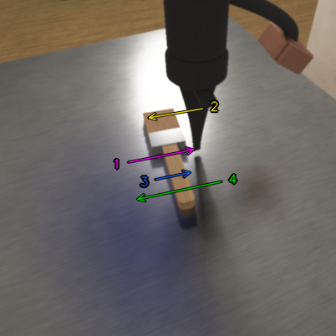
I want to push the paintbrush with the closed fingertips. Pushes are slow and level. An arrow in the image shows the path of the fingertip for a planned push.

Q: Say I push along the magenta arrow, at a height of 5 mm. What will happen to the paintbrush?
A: It slides, and turns counterclockwise by about 30° (seen from above).
